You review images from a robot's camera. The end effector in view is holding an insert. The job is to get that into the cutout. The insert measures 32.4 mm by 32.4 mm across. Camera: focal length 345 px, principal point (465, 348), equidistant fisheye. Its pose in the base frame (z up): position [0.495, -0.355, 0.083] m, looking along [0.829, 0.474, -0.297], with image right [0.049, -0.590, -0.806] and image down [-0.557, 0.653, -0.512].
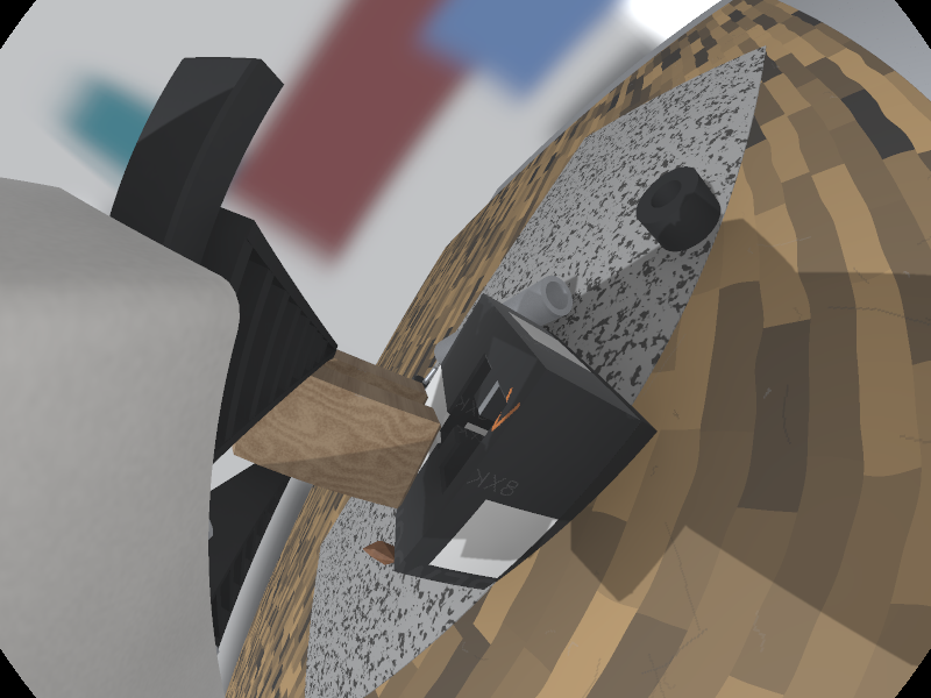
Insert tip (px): (413, 443)

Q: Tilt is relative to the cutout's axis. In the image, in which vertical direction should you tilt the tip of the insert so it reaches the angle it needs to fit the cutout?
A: Down

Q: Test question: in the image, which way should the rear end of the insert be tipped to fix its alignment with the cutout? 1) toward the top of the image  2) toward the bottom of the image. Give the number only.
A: 1

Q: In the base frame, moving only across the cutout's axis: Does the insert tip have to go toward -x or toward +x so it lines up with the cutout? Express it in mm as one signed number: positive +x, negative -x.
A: 1.2

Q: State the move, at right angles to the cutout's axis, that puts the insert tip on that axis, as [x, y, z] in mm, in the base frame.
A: [1.2, -18.5, 1.7]

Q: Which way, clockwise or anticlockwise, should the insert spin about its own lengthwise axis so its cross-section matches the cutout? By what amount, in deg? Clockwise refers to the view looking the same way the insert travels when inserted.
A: 9° clockwise
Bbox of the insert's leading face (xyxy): [393, 391, 441, 498]

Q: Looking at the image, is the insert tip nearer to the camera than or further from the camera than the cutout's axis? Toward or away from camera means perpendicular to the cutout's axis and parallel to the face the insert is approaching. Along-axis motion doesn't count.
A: Further

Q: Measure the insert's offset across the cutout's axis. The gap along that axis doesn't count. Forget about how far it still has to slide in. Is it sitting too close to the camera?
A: No
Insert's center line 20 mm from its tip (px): (356, 424)
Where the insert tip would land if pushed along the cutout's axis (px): (437, 452)
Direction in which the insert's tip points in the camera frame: [0.86, 0.38, 0.35]

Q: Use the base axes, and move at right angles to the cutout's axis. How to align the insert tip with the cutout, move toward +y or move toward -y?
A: -y

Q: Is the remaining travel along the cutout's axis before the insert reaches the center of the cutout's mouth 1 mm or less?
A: No

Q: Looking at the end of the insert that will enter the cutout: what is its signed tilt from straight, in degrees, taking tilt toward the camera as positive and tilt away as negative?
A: -4°

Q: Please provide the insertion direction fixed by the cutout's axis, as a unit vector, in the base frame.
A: [0.03, -0.09, -1.00]

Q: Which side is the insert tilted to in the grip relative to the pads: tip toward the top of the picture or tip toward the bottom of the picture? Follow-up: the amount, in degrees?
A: 2° down
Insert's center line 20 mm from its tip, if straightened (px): (358, 419)
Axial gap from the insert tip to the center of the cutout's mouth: 9.0 mm
